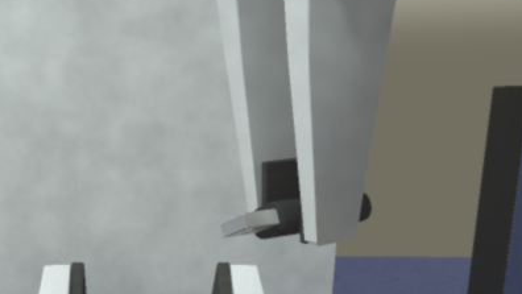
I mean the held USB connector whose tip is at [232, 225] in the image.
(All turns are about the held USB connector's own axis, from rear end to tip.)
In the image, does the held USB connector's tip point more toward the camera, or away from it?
Toward
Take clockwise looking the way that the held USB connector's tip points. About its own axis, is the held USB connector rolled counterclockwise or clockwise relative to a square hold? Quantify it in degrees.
Clockwise, 23 degrees
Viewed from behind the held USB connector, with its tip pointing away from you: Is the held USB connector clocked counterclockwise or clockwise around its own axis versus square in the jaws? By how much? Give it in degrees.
Clockwise, 23 degrees
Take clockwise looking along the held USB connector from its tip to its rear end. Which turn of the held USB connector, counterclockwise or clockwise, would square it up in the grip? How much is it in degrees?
Clockwise, 23 degrees
